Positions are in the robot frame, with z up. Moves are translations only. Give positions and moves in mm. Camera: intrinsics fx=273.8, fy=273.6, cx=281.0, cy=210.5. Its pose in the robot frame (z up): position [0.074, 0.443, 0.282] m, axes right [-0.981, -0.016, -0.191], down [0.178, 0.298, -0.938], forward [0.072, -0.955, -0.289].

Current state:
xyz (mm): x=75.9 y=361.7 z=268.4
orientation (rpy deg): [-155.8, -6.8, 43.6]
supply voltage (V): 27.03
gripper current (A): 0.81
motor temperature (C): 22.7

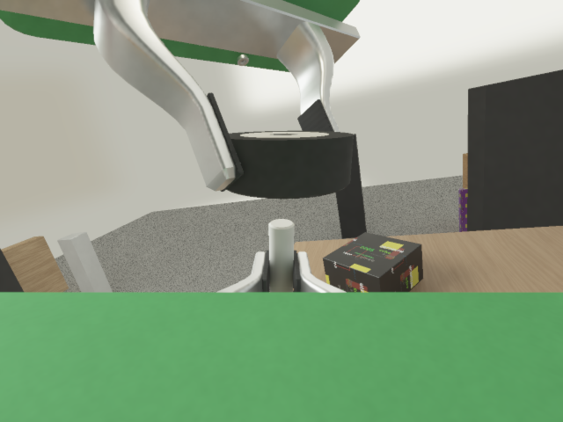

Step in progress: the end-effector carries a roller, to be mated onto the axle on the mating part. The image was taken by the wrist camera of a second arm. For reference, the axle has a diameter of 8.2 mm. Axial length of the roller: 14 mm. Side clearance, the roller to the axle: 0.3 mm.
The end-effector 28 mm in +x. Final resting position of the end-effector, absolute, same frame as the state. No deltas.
x=103.9 y=361.7 z=268.4
